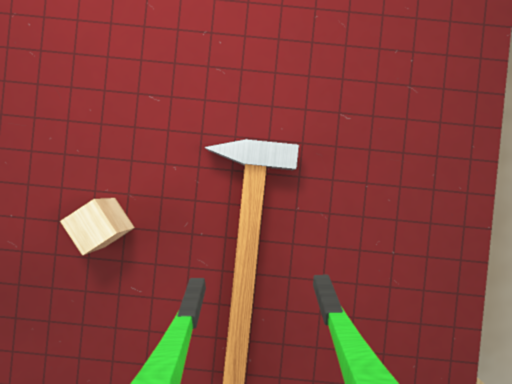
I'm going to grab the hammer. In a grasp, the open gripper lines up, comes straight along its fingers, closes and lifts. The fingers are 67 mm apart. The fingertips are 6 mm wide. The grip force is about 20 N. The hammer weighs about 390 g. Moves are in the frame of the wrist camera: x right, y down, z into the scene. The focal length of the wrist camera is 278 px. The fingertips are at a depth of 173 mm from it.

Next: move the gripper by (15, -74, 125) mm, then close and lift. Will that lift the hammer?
Yes.

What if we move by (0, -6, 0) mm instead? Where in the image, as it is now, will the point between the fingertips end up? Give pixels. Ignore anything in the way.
(259, 272)

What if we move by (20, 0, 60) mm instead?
(282, 258)

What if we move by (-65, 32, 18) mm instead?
(164, 320)

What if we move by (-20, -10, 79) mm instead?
(236, 242)

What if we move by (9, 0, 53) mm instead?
(269, 261)

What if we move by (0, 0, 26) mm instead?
(258, 270)

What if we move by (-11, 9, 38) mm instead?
(244, 278)

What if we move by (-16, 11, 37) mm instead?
(237, 281)
